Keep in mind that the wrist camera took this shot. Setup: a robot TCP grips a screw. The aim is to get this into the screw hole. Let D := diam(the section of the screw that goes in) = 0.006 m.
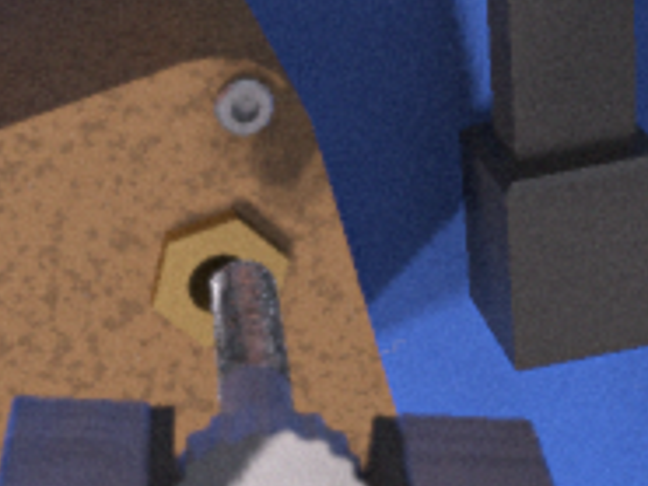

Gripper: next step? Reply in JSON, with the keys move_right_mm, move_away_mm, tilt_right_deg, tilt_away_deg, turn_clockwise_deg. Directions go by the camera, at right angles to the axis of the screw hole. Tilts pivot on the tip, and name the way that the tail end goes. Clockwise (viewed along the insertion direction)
{"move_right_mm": -1.9, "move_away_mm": 4.3, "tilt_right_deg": 7, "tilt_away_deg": 3, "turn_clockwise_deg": 0}
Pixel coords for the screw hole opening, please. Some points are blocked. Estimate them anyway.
(221, 284)
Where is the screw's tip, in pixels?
(244, 288)
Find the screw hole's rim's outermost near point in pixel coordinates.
(210, 256)
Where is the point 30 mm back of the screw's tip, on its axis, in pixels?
(262, 465)
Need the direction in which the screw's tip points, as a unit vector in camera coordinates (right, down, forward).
[0.01, -0.51, 0.86]
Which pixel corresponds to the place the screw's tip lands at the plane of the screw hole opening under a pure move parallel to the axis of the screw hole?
(225, 239)
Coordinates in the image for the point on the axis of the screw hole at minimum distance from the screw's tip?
(239, 335)
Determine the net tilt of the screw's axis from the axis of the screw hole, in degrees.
7°
